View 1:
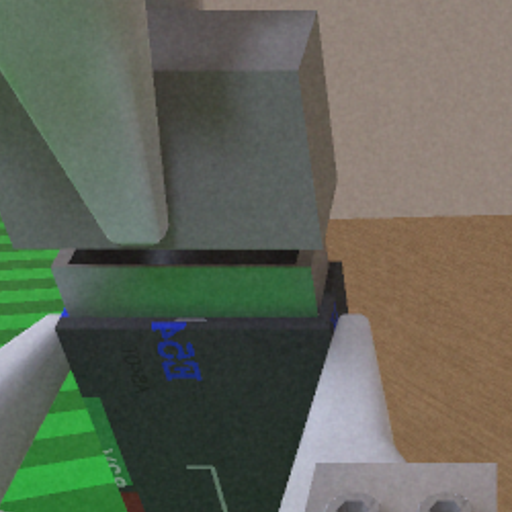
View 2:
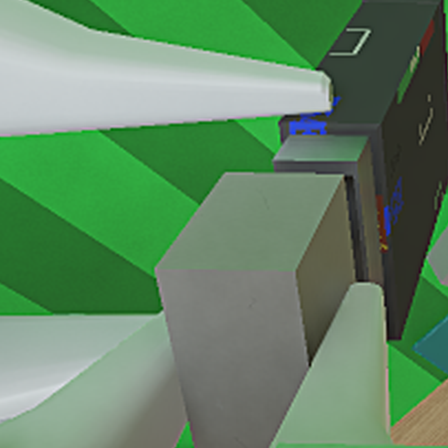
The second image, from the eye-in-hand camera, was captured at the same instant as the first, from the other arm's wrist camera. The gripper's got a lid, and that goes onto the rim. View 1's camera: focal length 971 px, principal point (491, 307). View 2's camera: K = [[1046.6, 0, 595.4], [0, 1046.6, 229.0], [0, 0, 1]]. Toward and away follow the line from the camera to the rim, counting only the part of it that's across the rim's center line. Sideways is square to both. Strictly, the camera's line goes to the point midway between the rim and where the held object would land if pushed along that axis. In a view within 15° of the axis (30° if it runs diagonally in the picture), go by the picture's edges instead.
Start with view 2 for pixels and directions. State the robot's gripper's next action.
Shift the lid 2 mm right and 2 mm toward the camera. Then slide it straight on.
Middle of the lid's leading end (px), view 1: (183, 214)
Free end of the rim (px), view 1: (190, 241)
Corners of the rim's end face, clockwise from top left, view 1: (78, 216), (322, 216), (310, 267), (50, 267)
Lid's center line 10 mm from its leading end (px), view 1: (166, 147)
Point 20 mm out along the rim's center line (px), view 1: (157, 109)
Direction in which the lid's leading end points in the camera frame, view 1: [0.00, 0.76, 0.66]
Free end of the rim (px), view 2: (328, 269)
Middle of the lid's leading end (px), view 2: (302, 296)
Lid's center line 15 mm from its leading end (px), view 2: (272, 361)
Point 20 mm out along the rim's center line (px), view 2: (291, 351)
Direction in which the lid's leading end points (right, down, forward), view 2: [0.01, -0.49, 0.87]
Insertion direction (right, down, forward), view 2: [0.01, -0.48, 0.88]
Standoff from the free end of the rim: 6 mm
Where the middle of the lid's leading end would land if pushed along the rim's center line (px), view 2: (313, 273)
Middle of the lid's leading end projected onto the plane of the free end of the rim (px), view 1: (192, 251)
